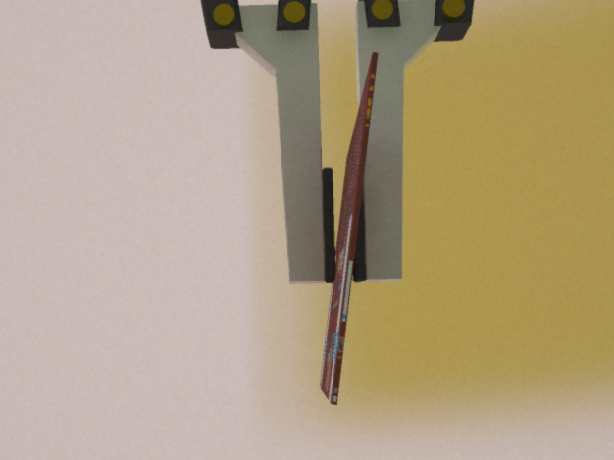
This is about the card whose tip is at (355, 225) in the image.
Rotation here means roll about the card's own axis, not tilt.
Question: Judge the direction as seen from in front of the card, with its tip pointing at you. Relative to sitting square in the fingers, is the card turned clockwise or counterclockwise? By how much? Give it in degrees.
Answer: Clockwise, 8 degrees
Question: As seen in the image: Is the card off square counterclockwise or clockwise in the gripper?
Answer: Clockwise
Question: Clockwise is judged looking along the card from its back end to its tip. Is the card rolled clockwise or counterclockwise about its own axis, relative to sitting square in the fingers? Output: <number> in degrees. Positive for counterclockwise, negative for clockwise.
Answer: 8
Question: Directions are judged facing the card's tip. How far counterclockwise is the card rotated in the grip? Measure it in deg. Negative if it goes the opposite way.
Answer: -8
